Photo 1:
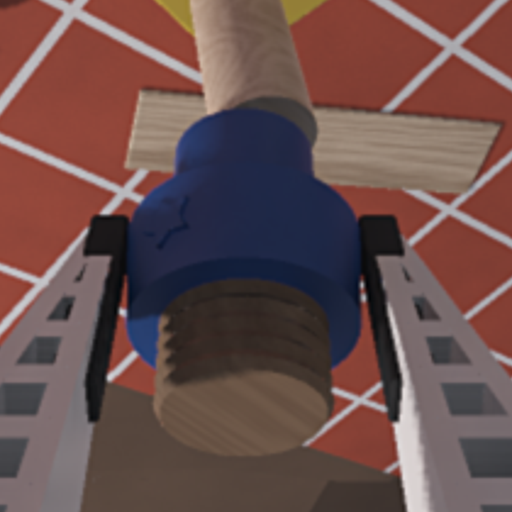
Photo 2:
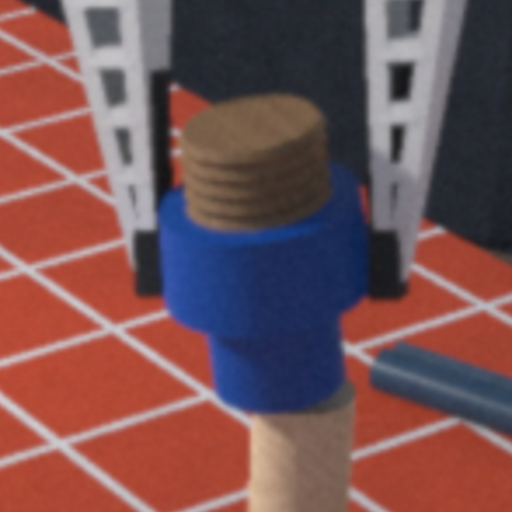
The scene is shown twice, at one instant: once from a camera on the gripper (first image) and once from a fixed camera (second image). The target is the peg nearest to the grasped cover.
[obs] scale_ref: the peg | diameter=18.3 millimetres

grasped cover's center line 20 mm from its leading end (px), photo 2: [268, 278]
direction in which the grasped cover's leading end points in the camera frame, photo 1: [0.00, -0.68, 0.74]

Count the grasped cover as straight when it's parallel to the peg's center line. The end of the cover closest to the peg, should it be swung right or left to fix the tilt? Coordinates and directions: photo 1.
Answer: It should be swung left.

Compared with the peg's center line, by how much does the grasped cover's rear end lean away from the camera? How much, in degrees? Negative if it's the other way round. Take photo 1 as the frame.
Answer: 2

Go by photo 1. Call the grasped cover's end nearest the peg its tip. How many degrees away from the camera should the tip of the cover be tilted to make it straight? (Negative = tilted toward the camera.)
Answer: 2°

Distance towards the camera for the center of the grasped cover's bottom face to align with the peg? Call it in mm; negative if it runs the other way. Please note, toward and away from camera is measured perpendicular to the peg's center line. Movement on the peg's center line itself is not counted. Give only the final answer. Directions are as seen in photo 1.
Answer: 1

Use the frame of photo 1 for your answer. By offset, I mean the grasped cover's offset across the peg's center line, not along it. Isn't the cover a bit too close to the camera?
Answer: No
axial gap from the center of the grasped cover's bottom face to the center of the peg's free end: 2 mm
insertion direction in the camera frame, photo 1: [-0.13, -0.63, 0.77]
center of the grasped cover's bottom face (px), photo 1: [243, 156]
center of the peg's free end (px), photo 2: [304, 390]
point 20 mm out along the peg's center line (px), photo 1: [283, 222]
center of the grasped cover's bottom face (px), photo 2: [280, 381]
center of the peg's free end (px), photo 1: [265, 137]
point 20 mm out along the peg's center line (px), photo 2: [309, 286]
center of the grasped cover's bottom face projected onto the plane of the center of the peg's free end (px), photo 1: [242, 148]

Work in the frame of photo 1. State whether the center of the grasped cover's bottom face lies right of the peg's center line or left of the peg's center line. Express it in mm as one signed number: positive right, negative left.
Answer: -4

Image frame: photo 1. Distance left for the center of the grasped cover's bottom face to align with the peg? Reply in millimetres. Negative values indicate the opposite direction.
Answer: -4
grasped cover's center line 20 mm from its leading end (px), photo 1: [243, 249]
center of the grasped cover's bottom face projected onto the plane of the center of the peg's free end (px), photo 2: [279, 392]
